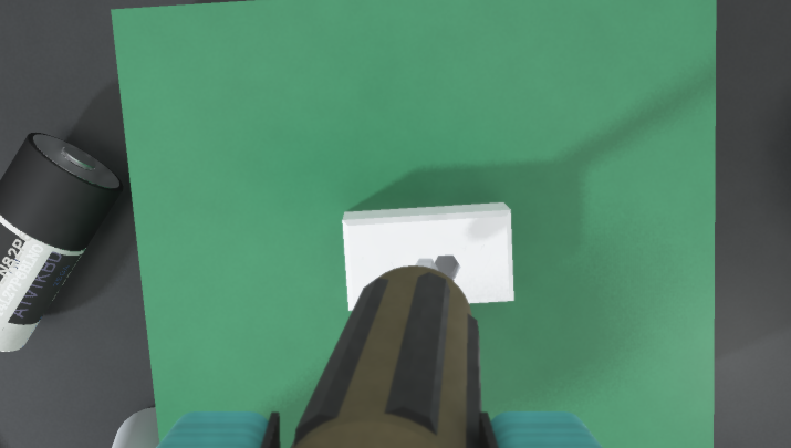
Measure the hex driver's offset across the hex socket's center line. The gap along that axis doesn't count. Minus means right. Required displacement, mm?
-4.5 mm

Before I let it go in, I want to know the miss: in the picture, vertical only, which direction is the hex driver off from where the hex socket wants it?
Up

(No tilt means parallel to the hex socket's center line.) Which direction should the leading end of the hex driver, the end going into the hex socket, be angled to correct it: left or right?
left
